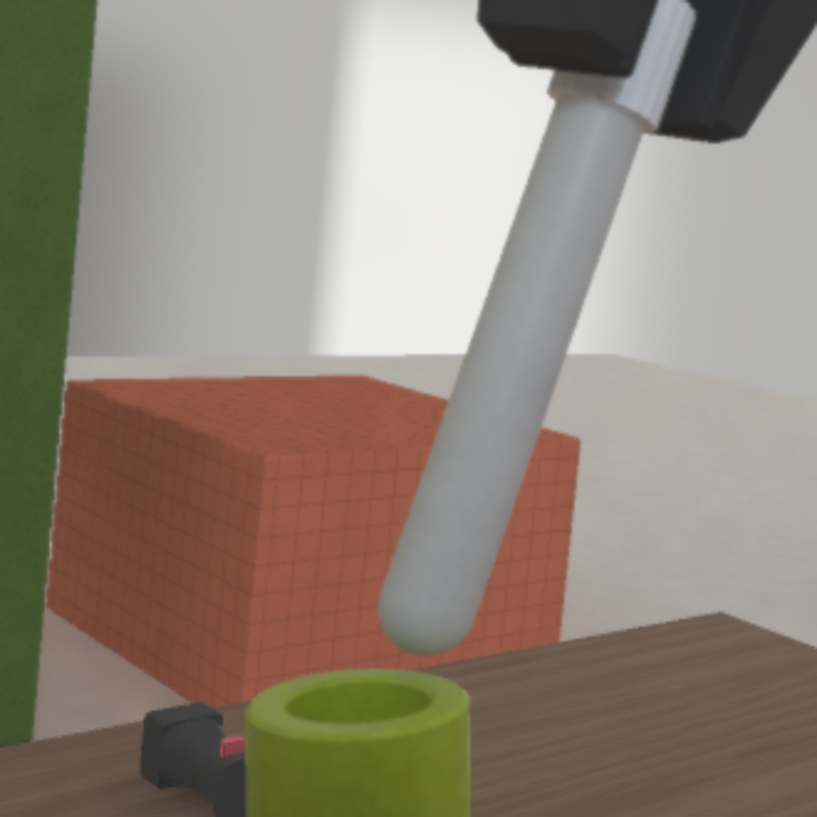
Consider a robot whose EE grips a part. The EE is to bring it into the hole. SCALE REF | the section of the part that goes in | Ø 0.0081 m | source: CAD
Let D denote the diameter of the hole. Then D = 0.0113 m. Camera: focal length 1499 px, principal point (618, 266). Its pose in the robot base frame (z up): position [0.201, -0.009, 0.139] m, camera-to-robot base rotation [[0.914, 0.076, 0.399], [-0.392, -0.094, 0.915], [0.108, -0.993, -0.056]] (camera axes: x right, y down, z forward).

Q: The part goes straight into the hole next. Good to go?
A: Not yet. Tilt the part's tail end 20 degrees left and 6 degrees to the near side, pivoting on its tip. Shift the part 4 mm left and 6 mm to the near side. Then slide it straight in.

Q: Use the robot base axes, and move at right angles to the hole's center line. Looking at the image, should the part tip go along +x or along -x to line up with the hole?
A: -x

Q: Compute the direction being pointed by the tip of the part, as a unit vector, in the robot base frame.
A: [-0.27, -0.08, -0.96]

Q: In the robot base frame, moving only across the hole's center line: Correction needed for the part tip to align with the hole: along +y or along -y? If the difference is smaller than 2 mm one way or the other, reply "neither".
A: -y

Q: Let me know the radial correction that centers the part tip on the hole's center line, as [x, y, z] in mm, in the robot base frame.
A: [-5.6, -5.1, -0.1]

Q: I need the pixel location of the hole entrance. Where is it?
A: (359, 699)

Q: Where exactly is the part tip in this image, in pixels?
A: (411, 652)

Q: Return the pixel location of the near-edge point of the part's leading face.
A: (412, 656)

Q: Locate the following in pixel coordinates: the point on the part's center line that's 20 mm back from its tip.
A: (492, 422)

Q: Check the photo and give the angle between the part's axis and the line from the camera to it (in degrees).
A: 81 degrees

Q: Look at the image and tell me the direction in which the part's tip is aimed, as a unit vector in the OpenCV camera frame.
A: [-0.32, 0.94, -0.13]

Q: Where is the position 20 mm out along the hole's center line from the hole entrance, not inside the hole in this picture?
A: (358, 443)

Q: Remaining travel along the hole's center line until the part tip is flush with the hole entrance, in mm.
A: 2 mm

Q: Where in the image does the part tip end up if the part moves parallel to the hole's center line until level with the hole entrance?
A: (411, 673)

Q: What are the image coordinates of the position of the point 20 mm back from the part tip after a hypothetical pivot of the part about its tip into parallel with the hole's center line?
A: (410, 410)

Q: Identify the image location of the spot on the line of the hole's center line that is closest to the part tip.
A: (358, 676)
